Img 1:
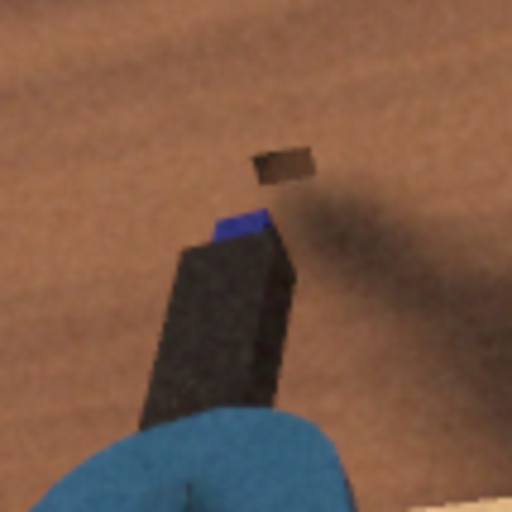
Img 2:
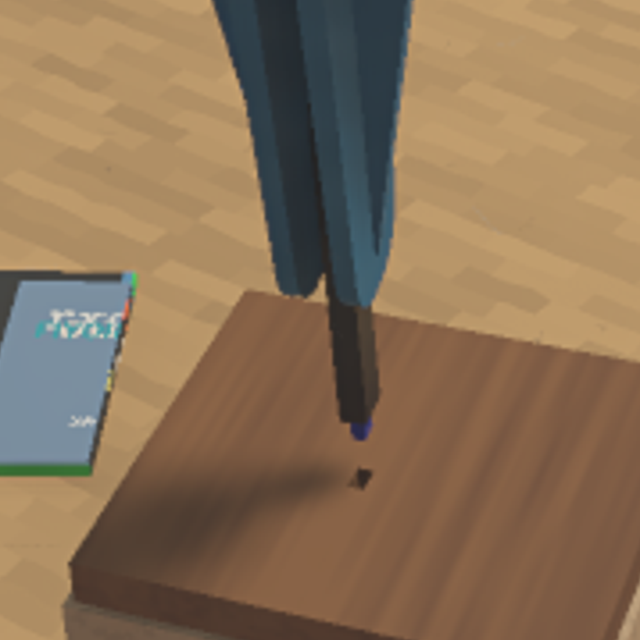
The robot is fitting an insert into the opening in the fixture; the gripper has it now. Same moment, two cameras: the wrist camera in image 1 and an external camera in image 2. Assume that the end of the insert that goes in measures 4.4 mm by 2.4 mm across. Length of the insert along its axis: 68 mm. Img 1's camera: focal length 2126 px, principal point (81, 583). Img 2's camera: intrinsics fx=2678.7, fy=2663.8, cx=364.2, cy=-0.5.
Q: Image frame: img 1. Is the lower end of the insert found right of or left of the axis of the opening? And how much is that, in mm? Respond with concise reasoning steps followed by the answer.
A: Tip at (246, 225), opening at (284, 165)
Gap along the axis ≈ 8.3 mm
Pushed straight in, it lands at (258, 172)
Its miss has a component of 24.1 px left
Scale that way ≈ 12.01 px/mm
Offset = 24.1 / 12.01 = 2.0 mm
=> 2.0 mm left
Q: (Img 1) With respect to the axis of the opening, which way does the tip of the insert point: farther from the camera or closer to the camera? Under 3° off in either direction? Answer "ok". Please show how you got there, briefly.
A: Tip at (246, 225)
20 mm back along its center line: (214, 379)
If it were straight, that would be at (214, 371)
The difference has a component of 7.9 px farther from the camera
At about 10.73 px/mm, that's 7.9 / 10.73 = 0.7 mm
Its tail end leans asin(0.7 / 20) = 2° that way, so its tip points closer to the camera
=> ok
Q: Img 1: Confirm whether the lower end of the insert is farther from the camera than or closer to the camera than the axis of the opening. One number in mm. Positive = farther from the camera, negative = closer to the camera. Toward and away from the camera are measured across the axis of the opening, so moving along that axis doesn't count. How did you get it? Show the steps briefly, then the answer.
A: Img 1: tip at (246, 225), opening at (284, 165)
Img 2: tip at (362, 432), opening at (360, 478)
Let g be the gap along the axis, d the offset away from img 1's camera, and s the offset to the right in img 1
s ≈ -2.0 mm
In img 1 it looks 5.2 mm out along the axis: 0.52 g + 0.85 d + 0.01 s = 5.2
In img 2 it looks 7.6 mm out along the axis: 0.75 g + 0.49 d - 0.44 s = 7.6
Solving: g = 8.2 mm, d = 1.1 mm
=> 1.1
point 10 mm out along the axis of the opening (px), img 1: (271, 231)
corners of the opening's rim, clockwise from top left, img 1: (250, 156), (309, 144), (318, 175), (260, 186)
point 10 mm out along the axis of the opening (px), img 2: (357, 433)
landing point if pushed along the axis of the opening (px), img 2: (364, 470)
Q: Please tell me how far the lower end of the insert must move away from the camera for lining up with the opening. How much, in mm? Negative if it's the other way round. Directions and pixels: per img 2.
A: -2.1
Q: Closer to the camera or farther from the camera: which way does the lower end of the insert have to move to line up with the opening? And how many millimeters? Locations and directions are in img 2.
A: 2.1 mm closer
